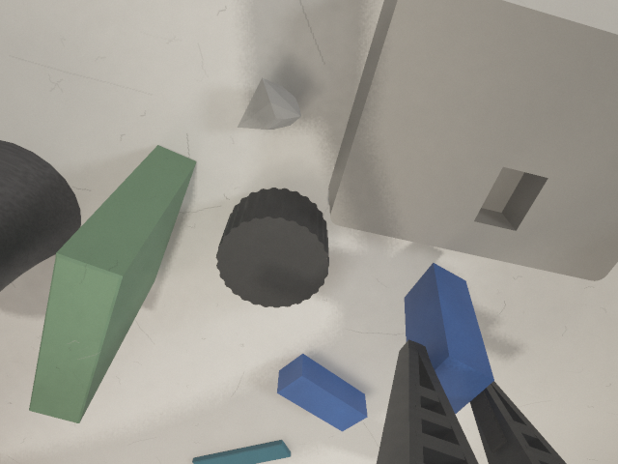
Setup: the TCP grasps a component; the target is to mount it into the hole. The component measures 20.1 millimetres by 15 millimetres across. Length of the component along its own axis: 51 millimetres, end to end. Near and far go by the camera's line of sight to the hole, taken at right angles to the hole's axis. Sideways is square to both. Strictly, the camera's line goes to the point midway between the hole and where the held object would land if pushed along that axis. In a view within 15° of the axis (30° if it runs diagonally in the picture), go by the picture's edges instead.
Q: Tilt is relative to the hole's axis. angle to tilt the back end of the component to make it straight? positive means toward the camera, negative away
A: -10°

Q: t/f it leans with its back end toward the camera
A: true

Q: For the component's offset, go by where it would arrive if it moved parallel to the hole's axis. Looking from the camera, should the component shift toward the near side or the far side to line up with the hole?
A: Near side

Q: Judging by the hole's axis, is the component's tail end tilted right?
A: no

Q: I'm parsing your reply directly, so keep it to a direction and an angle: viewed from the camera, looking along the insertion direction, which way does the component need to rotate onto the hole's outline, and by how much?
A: counterclockwise 13°

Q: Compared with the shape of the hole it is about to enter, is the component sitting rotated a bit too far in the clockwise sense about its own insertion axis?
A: Yes
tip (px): (434, 289)
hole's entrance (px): (509, 200)
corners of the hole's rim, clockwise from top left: (503, 166), (548, 178), (516, 231), (473, 221)
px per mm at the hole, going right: 3.0
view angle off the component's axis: 35°
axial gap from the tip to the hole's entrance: 4.3 mm
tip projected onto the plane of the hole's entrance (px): (431, 282)
